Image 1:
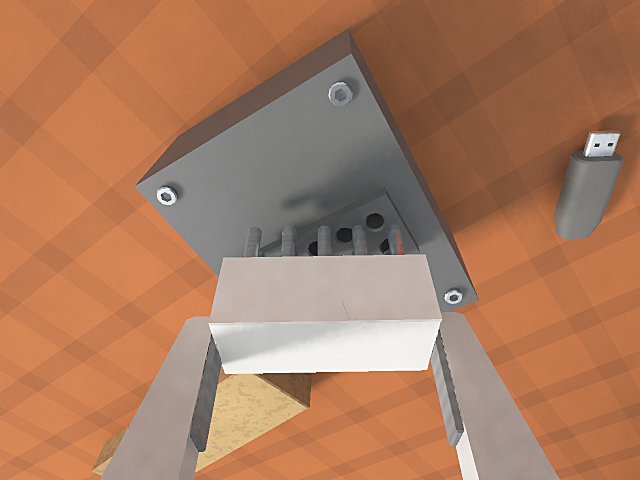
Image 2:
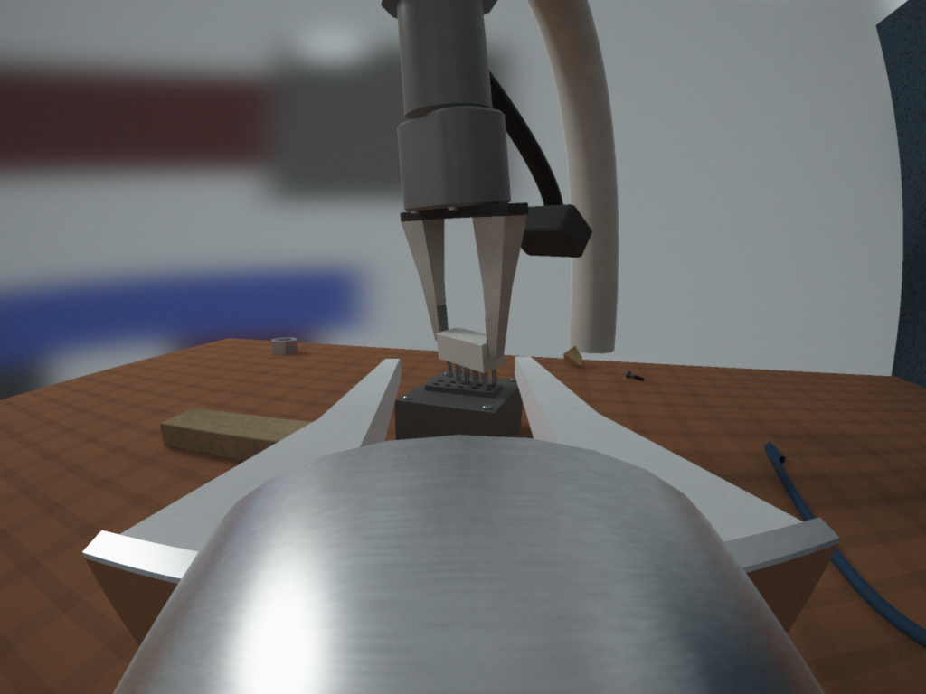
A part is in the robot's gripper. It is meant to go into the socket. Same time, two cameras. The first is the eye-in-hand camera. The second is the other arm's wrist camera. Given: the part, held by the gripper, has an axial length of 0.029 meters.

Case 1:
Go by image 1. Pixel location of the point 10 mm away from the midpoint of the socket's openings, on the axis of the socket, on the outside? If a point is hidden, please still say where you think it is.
(323, 287)

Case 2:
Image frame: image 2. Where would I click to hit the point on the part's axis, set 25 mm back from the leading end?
(469, 341)

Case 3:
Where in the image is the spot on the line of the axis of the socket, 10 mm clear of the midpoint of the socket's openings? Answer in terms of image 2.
(464, 369)

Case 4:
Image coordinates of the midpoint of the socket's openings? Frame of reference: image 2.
(463, 385)

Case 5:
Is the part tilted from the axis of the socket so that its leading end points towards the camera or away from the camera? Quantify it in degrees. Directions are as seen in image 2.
Away, 7.5°

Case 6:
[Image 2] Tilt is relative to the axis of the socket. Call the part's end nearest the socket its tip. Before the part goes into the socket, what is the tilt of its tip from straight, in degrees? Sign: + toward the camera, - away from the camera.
-7.5°

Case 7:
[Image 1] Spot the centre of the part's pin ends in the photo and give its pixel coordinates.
(324, 243)

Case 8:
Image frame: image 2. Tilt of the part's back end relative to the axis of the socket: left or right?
Left

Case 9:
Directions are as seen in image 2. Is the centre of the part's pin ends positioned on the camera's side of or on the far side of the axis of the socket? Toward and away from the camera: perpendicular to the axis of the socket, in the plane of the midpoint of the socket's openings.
Far side

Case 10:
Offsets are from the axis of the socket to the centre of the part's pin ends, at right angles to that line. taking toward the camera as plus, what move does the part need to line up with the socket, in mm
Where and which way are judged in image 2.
+4.4 mm

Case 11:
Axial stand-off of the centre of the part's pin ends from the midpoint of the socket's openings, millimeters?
1.6 mm

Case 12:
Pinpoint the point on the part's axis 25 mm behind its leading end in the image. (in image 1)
(325, 331)

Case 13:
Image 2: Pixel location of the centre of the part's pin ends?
(472, 380)

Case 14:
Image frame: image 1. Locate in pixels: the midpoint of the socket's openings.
(325, 261)

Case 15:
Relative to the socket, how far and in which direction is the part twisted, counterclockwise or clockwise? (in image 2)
It's twisted 30.1° clockwise.

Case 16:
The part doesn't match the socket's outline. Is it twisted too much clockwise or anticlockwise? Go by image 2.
clockwise

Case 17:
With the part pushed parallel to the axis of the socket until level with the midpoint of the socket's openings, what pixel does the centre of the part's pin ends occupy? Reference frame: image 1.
(324, 239)

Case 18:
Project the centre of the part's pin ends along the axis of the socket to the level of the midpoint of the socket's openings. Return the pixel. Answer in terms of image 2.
(472, 383)
